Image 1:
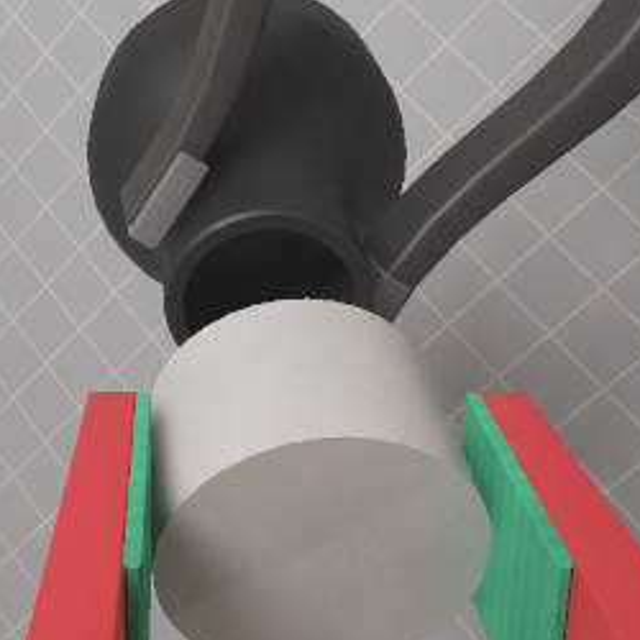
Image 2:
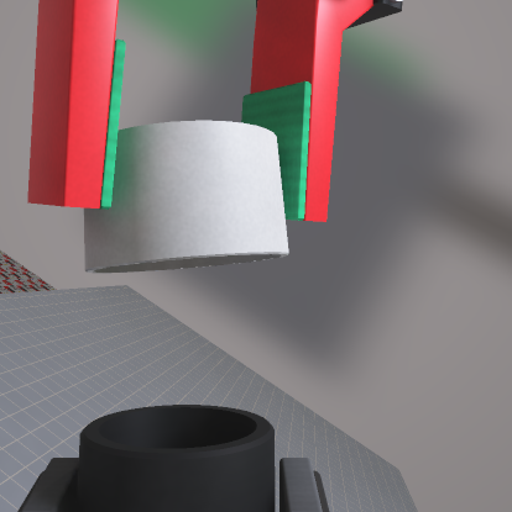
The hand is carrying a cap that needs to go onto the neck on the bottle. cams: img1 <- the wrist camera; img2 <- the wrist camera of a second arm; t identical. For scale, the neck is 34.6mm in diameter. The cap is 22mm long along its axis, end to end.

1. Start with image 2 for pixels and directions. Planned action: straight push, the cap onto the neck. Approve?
Not yet. Swing the cap's back end 4.7° right and 2.2° toward the camera, pivoting on its leading end. Move the cap 1.3 mm left and 2.4 mm away from the camera. Then guide it straight on.
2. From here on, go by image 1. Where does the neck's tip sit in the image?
[269, 304]
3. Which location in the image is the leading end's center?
[289, 412]
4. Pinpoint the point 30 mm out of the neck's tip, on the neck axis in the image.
[290, 436]
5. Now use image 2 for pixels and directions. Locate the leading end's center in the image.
[188, 264]
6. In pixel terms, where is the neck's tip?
[178, 425]
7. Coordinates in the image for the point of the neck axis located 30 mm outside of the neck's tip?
[182, 256]
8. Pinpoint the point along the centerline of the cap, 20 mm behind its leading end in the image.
[182, 160]
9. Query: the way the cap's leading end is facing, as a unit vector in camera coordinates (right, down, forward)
[0.09, 0.97, -0.24]
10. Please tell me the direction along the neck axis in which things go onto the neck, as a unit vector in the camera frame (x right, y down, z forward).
[0.00, 0.98, -0.21]
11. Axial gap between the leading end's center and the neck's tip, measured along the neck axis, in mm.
28.6 mm
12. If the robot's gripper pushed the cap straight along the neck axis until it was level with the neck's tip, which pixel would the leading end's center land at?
[185, 428]
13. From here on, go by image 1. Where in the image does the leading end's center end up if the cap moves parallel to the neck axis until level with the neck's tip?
[269, 290]
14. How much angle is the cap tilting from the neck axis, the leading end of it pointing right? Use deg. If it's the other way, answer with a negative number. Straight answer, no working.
-2.4
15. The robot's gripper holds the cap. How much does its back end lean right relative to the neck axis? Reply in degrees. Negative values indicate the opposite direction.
2.4
